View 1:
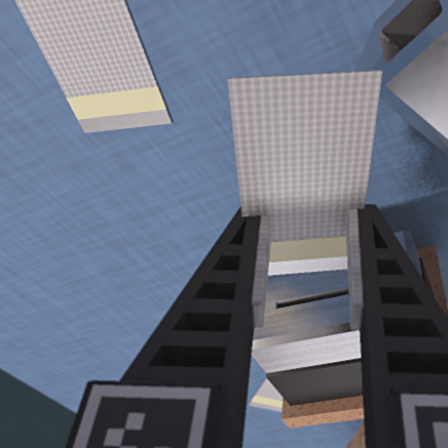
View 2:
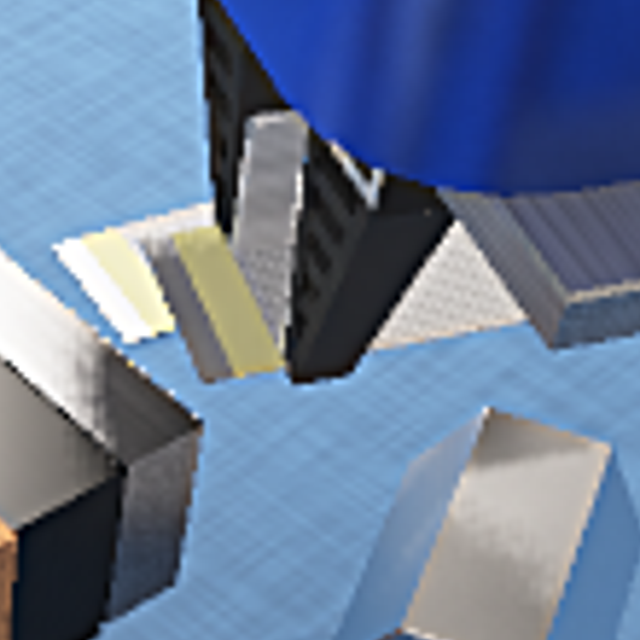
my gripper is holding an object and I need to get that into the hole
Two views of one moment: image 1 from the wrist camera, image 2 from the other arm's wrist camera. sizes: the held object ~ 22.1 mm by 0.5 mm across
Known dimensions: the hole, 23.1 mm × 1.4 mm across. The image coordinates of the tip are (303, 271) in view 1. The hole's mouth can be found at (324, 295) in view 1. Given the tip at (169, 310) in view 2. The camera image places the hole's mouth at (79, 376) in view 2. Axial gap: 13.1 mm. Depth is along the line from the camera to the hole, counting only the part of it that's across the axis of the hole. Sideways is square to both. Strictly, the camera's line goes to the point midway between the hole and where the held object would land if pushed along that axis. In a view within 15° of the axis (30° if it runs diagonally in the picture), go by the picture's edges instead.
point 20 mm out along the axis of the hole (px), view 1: (291, 237)
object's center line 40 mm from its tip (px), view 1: (305, 105)
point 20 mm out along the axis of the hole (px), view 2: (211, 308)
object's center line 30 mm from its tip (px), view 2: (410, 265)
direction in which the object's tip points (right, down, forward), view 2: [-0.97, 0.19, -0.18]
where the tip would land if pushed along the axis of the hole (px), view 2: (81, 354)
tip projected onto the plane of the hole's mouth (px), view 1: (324, 307)

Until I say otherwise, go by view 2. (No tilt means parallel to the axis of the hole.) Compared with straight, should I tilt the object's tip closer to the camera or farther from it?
Closer to the camera.

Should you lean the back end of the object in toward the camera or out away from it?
away

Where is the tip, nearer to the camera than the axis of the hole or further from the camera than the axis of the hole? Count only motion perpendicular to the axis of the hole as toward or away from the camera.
nearer

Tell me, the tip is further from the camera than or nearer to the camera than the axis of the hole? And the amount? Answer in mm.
nearer, 2.5 mm

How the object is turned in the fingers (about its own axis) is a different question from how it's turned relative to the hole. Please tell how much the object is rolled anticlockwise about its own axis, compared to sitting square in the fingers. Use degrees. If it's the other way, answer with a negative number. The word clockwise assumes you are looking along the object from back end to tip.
7.7

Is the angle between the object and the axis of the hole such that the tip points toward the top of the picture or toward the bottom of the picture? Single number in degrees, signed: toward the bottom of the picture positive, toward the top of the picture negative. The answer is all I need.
-15.9

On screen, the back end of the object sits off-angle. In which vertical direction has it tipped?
Down

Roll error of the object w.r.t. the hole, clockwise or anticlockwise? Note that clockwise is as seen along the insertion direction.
anticlockwise

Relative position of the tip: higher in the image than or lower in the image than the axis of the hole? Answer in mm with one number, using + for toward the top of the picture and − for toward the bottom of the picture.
2.1

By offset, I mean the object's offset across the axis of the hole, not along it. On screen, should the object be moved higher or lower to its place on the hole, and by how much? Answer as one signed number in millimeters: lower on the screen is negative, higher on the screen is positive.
-2.1 mm
